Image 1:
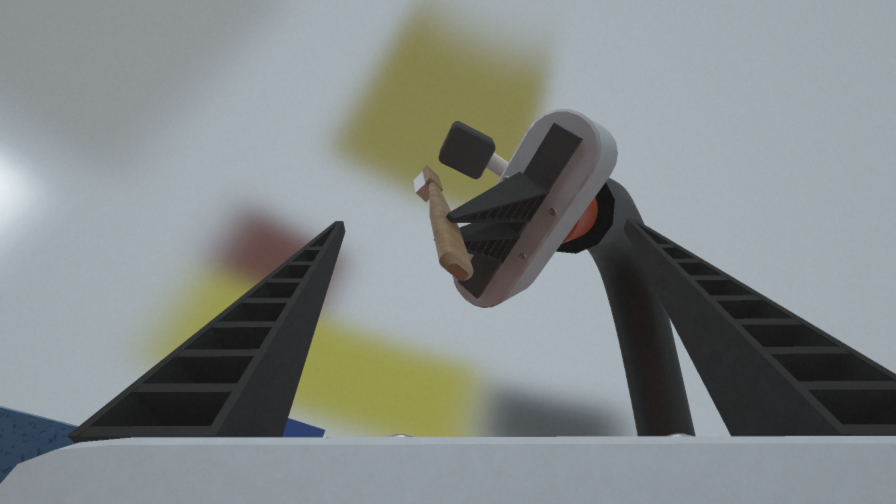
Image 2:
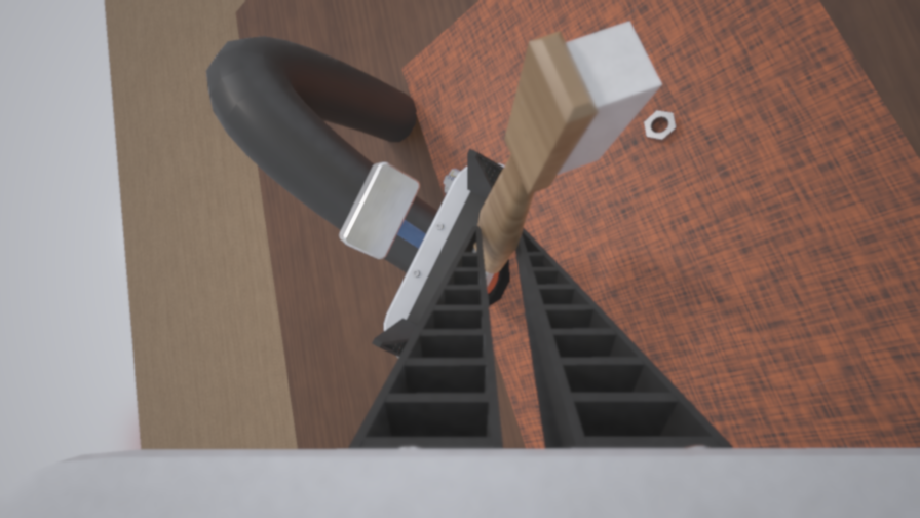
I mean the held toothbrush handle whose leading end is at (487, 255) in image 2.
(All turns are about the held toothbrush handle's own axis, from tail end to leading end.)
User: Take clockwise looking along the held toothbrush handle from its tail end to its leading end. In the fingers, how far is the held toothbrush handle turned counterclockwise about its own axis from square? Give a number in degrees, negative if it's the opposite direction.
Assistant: 20
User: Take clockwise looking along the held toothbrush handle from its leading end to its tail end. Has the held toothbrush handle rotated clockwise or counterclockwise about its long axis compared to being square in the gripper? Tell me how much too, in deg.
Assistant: clockwise, 20°
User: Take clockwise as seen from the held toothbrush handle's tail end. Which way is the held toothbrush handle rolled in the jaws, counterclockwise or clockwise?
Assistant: counterclockwise
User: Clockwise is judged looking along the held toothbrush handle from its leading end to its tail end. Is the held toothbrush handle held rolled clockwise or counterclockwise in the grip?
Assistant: clockwise
